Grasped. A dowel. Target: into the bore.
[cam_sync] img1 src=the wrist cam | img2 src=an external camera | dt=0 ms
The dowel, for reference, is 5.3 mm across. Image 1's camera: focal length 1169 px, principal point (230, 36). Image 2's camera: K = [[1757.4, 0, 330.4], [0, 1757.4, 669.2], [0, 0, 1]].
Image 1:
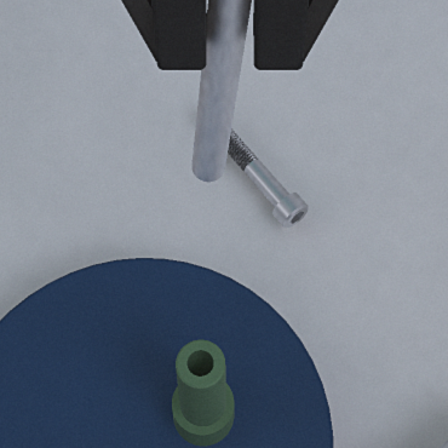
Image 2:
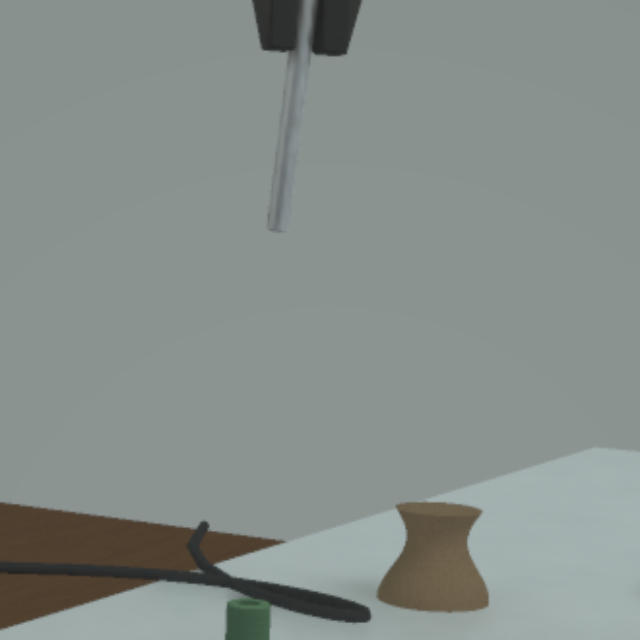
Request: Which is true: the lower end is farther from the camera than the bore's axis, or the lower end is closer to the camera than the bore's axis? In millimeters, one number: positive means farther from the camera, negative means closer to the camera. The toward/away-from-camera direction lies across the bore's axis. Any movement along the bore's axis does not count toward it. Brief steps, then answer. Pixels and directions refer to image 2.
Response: Image 2: lower end at (277, 231), bore at (248, 602)
Image 1: lower end at (208, 168), bore at (200, 363)
Let g be the gap along the axis, d the offset away from image 2's camera, and s the offset to the right in image 2
s ≈ 3.0 mm
In image 2 it looks 87.7 mm out along the axis: 0.98 g + 0.21 d = 87.7
In image 1 it looks 29.5 mm out along the axis: 0.33 g + 0.89 d - 0.31 s = 29.5
Solving: g = 89.3 mm, d = 1.1 mm
=> 1.1

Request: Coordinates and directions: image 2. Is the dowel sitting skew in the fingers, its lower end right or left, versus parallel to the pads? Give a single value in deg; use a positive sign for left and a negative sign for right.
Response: 4

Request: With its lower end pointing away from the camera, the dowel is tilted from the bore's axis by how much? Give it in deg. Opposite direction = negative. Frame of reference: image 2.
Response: 3
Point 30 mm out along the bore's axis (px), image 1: (197, 311)
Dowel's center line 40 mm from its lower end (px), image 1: (225, 37)
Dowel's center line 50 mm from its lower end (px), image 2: (305, 7)
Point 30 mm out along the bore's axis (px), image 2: (253, 482)
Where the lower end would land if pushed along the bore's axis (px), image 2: (260, 602)
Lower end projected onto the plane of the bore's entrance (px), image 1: (214, 363)
